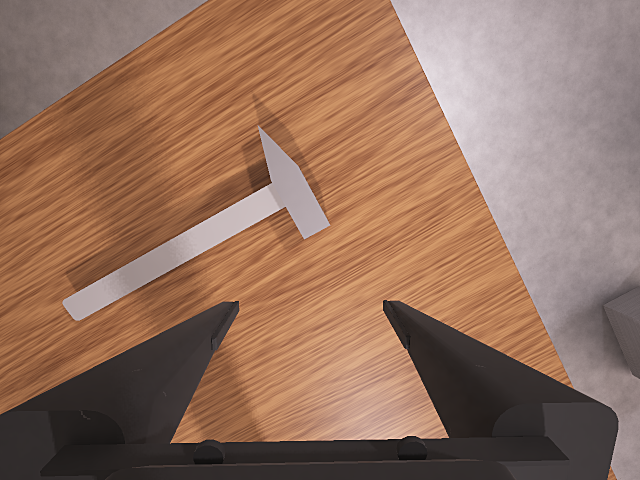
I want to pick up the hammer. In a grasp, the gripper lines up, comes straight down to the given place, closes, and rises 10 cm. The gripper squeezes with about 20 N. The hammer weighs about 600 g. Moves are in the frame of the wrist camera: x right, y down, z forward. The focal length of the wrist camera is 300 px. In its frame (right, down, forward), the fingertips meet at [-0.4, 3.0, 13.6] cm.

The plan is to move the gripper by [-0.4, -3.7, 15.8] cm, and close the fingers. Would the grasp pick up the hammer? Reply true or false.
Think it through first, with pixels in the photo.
Open fingertips: [278, 232] and [344, 233]
Their height above the table: 1.6 cm
Way in: clear.
The fingers overlap it by 1.2 cm from their tips.
They meet a corner or a slope.
That's too steep for friction to hold.
Answer: false

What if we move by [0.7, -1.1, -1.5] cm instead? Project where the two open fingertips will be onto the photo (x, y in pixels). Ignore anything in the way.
[245, 285] and [406, 284]

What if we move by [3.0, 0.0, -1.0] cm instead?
[305, 311] and [459, 310]
